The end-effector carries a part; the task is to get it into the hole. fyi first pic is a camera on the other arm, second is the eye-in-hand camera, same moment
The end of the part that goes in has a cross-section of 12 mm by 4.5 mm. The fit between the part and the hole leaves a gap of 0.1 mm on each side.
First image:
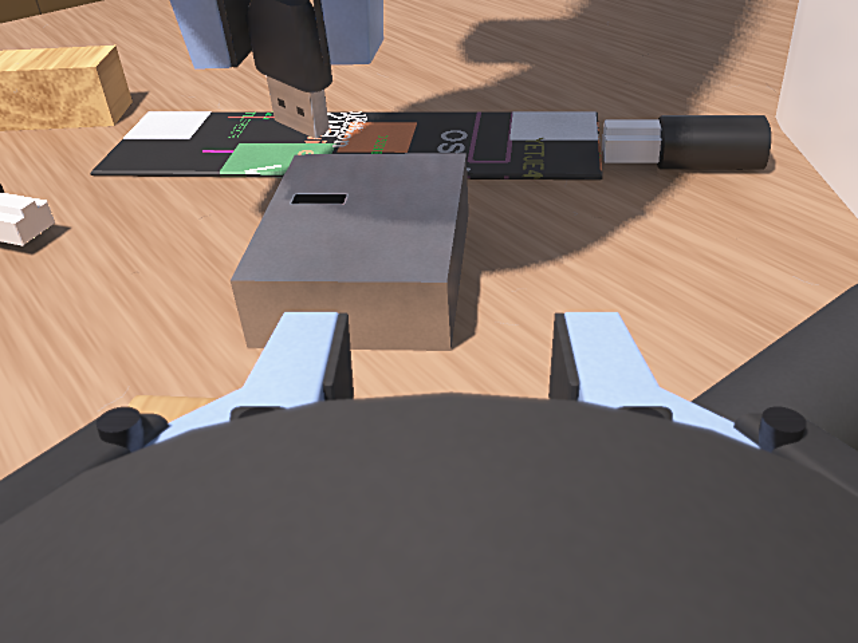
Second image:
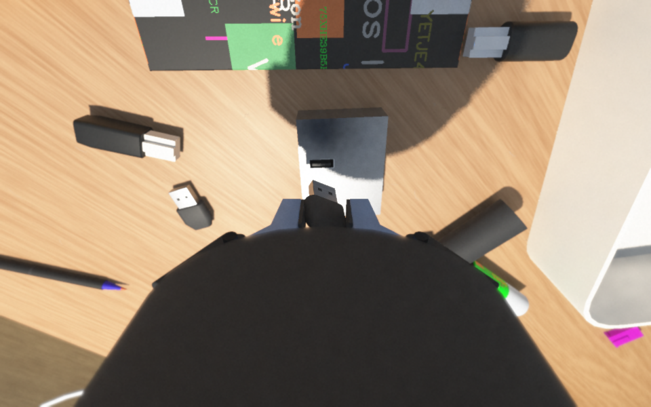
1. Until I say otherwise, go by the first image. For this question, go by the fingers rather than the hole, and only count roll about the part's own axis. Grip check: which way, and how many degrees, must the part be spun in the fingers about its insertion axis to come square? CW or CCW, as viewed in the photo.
CCW 29°
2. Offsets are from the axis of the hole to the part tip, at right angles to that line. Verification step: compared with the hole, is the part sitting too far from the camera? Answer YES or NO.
NO
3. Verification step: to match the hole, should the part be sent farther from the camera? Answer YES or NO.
YES
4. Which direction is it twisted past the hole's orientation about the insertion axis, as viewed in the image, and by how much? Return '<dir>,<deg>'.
clockwise,31
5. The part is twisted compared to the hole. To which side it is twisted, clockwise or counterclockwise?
Clockwise
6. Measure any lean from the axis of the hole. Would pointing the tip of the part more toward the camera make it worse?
No
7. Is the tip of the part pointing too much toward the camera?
No
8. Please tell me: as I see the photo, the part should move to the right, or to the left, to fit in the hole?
To the right
